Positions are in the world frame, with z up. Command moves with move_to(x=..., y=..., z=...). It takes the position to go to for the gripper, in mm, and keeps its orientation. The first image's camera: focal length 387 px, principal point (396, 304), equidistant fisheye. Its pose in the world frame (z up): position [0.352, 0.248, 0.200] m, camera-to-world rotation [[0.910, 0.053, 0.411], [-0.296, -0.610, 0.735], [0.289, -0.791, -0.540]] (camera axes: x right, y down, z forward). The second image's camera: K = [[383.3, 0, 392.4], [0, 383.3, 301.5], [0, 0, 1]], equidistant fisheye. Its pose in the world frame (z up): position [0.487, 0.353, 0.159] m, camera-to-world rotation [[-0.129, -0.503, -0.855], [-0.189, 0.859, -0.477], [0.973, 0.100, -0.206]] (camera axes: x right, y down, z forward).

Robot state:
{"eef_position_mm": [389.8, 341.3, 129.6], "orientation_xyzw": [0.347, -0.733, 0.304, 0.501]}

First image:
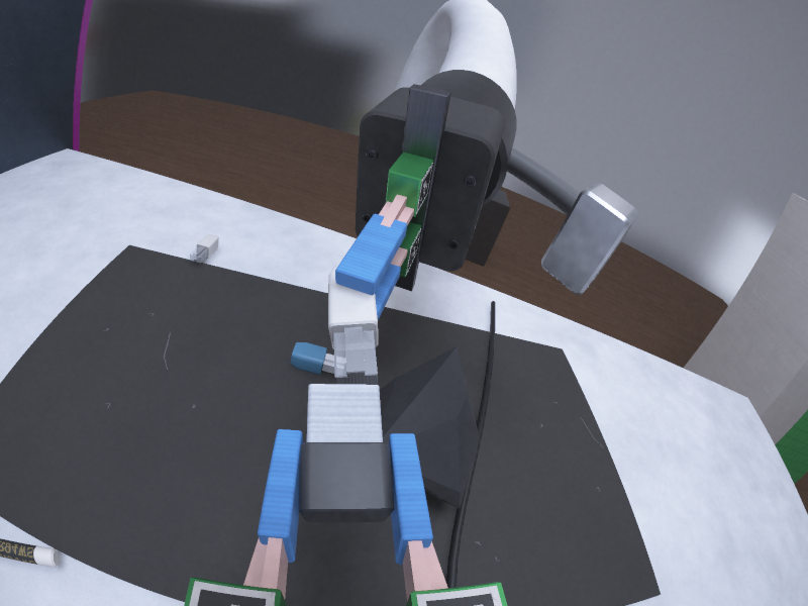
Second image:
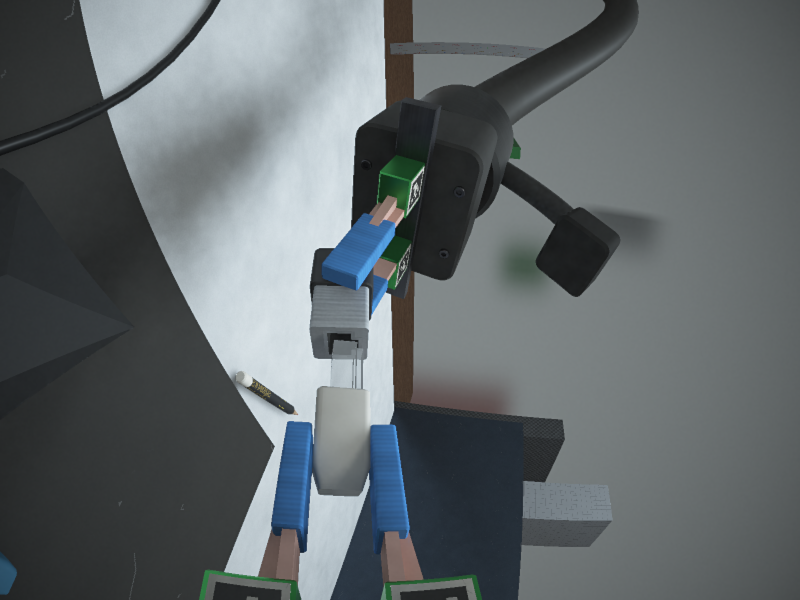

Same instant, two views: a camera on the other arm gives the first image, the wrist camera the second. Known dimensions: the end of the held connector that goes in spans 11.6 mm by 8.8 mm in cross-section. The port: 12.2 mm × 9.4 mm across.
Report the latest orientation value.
[0.347, -0.733, 0.304, 0.501]

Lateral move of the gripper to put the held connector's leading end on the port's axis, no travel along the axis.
move_to(x=386.5, y=342.4, z=127.5)
